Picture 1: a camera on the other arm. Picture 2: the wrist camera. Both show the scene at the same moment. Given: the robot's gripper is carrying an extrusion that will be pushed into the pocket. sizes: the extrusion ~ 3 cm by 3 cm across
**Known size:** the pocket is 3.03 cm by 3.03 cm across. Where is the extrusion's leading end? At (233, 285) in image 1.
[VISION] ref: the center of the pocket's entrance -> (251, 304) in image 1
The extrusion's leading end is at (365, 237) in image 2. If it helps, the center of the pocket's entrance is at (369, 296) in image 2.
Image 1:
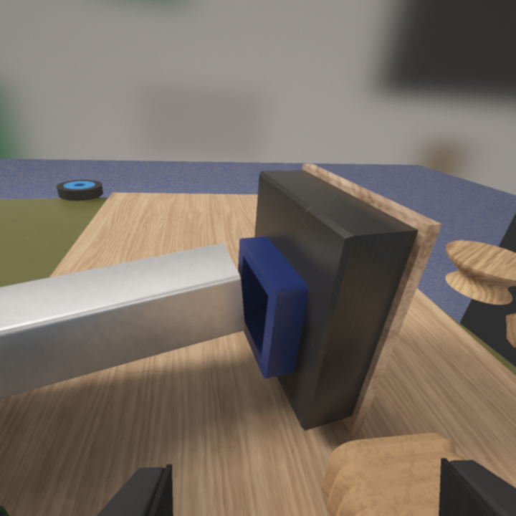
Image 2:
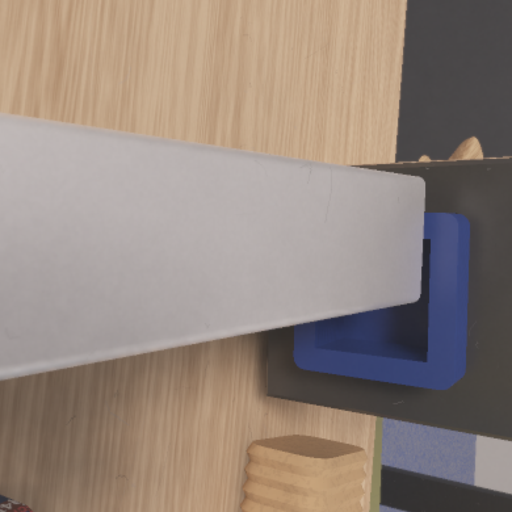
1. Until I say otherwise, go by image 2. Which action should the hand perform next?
Swing the extrusion's back end 7° closer to the camera, pivoting on its tip. Shift the extrusion 15 mm down in the image and 3 mm farther from the camera. Then push it straight in.
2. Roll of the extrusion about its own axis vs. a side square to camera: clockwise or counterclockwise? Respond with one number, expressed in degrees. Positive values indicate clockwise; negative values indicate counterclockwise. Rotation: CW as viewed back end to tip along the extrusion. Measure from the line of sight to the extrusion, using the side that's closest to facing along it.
+3
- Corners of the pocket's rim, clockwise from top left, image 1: (243, 255), (268, 296), (261, 358), (239, 311)
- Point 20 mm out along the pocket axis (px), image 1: (203, 312)
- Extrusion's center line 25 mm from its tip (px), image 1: (177, 298)
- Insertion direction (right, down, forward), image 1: [0.94, -0.10, 0.32]
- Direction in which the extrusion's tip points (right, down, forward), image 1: [0.94, -0.21, 0.26]
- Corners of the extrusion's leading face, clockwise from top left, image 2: (316, 179), (426, 176), (419, 303), (312, 291)
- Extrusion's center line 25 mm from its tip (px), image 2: (310, 238)
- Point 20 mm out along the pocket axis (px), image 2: (337, 304)
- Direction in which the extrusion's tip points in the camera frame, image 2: [0.67, -0.03, 0.74]
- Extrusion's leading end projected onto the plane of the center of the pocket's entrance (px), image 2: (370, 237)
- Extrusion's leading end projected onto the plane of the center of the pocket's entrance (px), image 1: (241, 284)
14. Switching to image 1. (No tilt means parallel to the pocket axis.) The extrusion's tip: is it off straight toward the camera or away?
Toward, by 5°.
